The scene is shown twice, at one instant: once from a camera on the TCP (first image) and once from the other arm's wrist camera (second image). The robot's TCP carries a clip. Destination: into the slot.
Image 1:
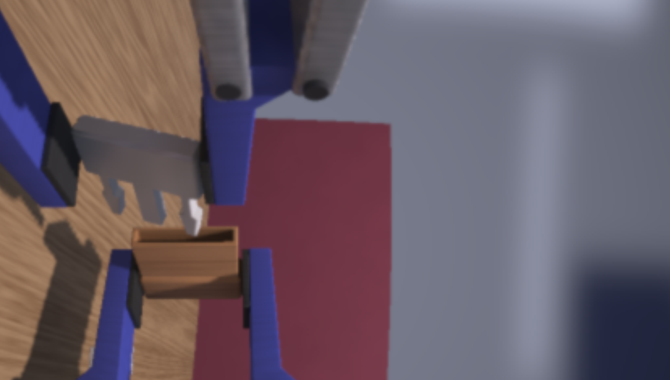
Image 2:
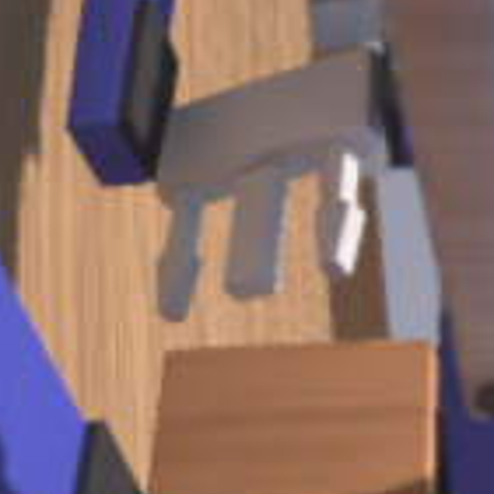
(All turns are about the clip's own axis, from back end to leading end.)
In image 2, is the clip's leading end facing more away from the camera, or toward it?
toward
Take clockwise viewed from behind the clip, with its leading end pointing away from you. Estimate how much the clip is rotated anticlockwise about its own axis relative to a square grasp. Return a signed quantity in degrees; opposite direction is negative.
-18
